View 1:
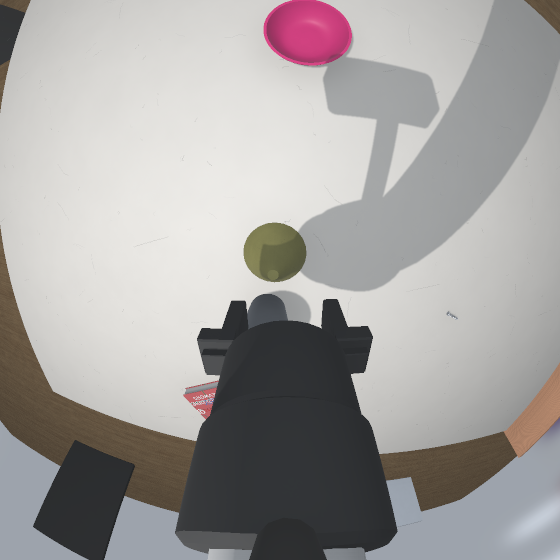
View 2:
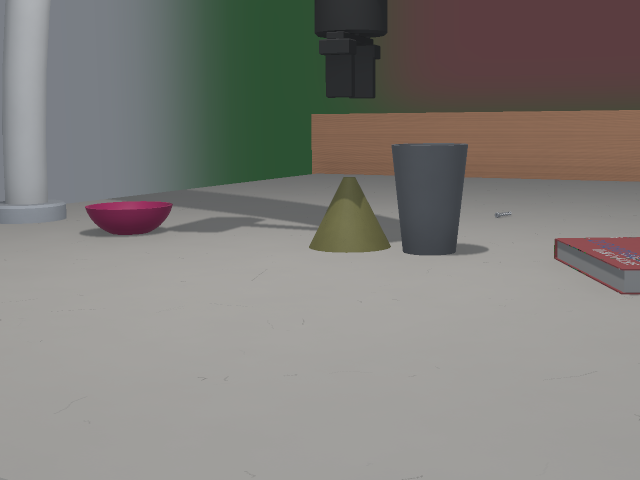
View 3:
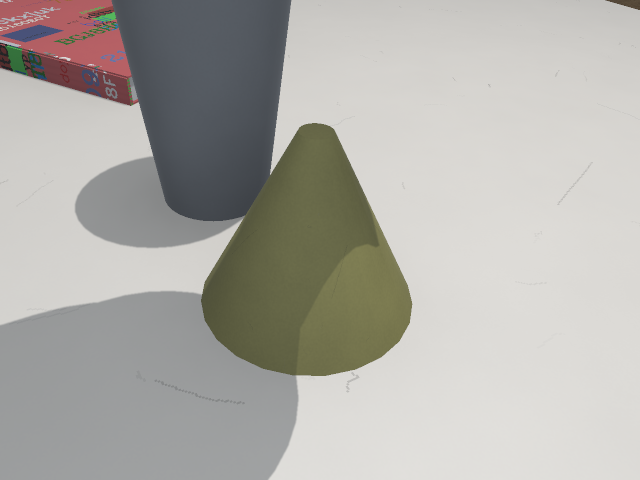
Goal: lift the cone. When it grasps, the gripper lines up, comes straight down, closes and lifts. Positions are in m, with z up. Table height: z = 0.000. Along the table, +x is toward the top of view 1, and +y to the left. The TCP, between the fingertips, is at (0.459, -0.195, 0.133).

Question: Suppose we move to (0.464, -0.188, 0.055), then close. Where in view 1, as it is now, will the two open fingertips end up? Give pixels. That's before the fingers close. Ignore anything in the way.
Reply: (249, 267) and (303, 266)

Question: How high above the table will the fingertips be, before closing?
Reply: 0.055 m

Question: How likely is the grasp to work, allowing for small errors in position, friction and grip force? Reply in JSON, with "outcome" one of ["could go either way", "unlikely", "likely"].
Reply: {"outcome": "could go either way"}
